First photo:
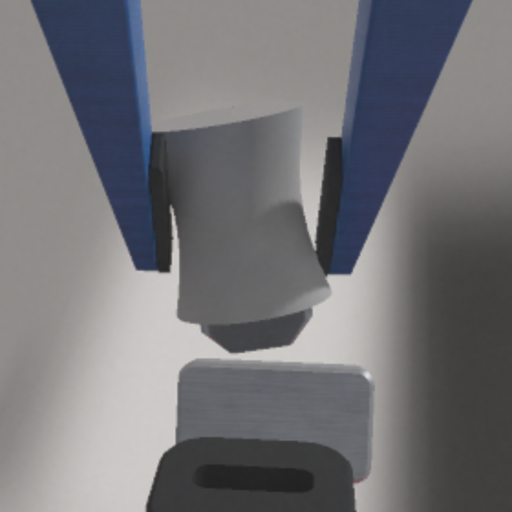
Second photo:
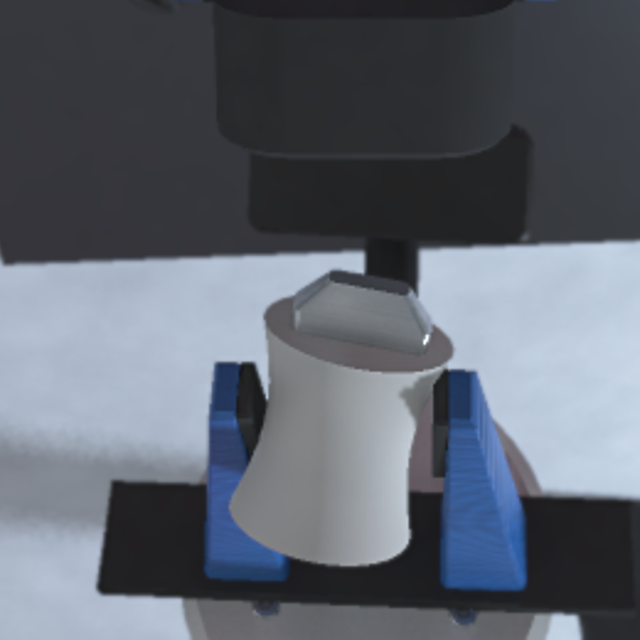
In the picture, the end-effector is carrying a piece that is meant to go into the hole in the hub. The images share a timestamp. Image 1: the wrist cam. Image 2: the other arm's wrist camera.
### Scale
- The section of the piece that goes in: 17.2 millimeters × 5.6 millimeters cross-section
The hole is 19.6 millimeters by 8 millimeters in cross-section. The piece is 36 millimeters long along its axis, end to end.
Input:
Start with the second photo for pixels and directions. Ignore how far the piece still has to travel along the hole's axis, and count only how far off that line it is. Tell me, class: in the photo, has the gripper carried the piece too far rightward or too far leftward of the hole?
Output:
It has carried it too far rightward.
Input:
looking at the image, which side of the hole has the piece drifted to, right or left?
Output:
right
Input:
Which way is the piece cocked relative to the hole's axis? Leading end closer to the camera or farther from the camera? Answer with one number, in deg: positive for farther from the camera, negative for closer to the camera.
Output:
0
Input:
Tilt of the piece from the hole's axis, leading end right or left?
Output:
Right
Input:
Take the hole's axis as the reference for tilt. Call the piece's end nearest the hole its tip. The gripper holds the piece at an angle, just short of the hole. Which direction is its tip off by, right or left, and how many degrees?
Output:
Right, 10 degrees
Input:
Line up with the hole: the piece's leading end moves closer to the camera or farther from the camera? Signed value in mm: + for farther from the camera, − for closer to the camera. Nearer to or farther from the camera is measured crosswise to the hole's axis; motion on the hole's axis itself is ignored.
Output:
-0.7
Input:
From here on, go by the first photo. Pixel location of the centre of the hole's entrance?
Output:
x=253, y=478
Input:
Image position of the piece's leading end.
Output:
x=261, y=346
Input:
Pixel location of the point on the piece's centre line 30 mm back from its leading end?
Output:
x=229, y=155
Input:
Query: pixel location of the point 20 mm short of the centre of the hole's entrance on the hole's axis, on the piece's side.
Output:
x=256, y=364
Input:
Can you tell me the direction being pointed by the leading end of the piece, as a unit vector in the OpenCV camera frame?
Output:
[0.16, 0.94, 0.31]
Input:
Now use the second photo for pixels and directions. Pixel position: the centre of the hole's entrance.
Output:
x=364, y=107
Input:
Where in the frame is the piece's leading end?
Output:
x=369, y=282
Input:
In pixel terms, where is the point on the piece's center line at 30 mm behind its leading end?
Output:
x=327, y=483
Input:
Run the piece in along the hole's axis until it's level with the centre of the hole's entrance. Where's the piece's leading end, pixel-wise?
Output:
x=369, y=105
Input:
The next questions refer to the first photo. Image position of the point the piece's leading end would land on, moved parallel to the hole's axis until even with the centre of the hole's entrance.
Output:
x=257, y=480
